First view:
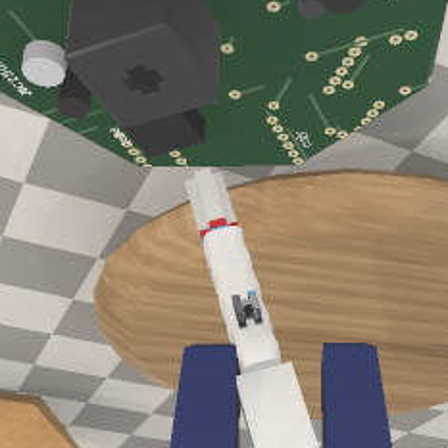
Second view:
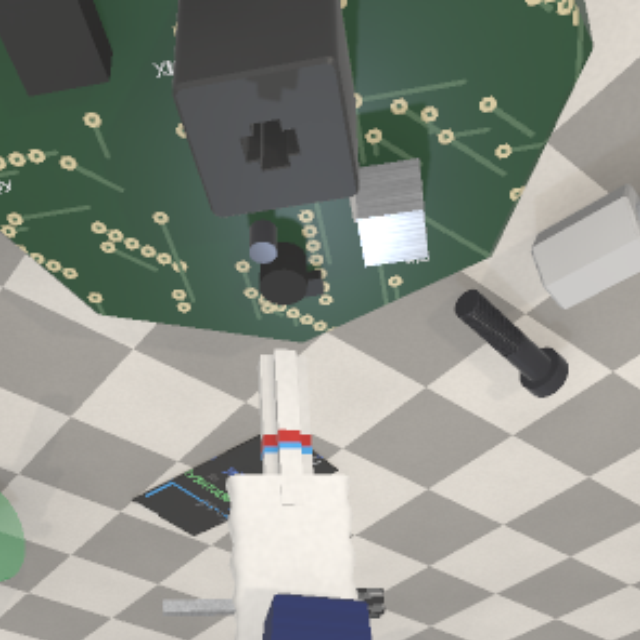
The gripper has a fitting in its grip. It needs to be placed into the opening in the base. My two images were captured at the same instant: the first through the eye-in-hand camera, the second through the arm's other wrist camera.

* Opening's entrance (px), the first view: [143, 81]
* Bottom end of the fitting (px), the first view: [204, 181]
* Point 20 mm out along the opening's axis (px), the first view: [134, 199]
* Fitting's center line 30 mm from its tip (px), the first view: [262, 375]
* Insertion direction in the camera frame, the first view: [-0.01, -0.91, 0.42]
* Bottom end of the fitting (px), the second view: [281, 359]
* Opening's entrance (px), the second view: [270, 146]
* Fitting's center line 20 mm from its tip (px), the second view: [291, 549]
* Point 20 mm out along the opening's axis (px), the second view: [269, 295]
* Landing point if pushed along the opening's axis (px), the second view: [281, 221]
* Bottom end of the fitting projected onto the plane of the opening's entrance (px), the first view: [207, 66]

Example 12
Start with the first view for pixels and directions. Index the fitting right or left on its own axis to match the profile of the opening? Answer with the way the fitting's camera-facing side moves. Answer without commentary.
Left

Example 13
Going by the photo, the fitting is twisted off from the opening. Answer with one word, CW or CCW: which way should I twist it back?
CCW

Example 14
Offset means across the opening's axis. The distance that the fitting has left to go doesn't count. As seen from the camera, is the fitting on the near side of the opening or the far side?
near

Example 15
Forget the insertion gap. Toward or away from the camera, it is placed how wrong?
Too much toward the camera

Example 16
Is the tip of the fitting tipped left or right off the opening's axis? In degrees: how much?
Left, 14°

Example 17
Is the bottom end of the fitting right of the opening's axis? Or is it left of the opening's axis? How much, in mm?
Right, 8.7 mm

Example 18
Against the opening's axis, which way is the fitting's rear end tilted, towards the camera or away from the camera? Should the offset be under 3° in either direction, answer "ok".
Towards

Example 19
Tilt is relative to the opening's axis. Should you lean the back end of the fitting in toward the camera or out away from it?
away

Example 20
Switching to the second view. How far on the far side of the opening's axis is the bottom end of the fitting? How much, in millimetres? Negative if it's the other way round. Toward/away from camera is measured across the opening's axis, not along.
+9.6

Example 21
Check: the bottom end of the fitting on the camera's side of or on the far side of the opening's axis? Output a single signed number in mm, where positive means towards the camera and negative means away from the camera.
-9.6
